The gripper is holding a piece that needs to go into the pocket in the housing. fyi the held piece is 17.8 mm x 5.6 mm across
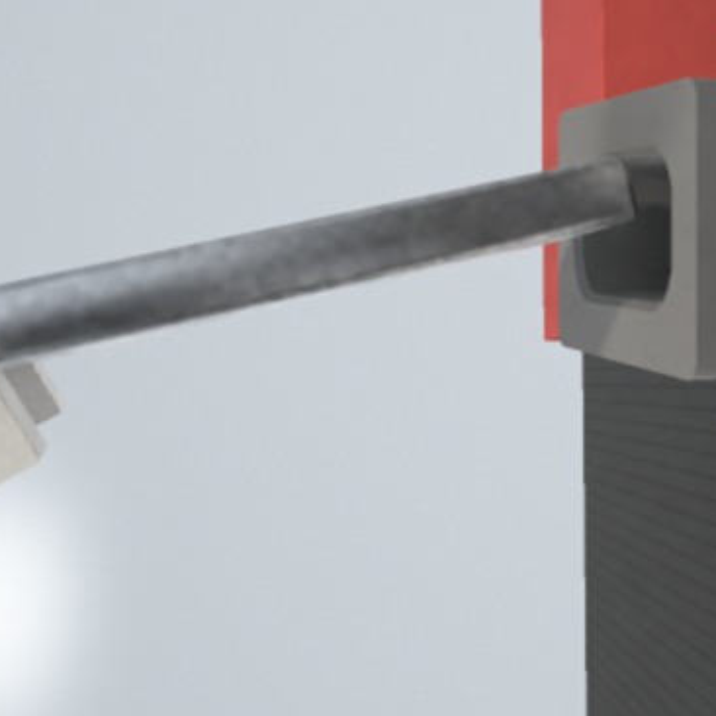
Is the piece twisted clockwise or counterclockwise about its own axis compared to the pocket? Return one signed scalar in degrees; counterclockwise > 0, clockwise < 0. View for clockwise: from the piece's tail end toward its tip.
+6
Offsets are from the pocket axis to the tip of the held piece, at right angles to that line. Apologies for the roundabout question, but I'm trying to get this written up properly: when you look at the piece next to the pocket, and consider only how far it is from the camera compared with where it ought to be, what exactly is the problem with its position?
It's too close to the camera
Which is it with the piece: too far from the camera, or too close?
Too close to the camera, 1.2 mm.
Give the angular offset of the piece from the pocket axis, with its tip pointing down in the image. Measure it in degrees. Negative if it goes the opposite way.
-12
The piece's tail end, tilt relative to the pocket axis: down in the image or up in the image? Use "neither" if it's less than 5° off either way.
Down
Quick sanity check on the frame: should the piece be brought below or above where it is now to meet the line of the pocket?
Below
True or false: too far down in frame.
False
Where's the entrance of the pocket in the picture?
x=618, y=228
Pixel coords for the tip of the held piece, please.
x=603, y=197
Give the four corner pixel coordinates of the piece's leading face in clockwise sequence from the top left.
x=571, y=187, x=627, y=162, x=638, y=208, x=581, y=227
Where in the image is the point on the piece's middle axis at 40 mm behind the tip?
x=132, y=301
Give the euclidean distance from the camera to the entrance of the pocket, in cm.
12.2 cm
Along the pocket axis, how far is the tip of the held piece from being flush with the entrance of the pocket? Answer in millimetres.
1.9 mm
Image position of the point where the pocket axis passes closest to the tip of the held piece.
x=598, y=228
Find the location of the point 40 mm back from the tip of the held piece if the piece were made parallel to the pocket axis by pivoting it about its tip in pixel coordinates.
x=119, y=191
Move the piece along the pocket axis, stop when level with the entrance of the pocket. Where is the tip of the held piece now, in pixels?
x=622, y=197
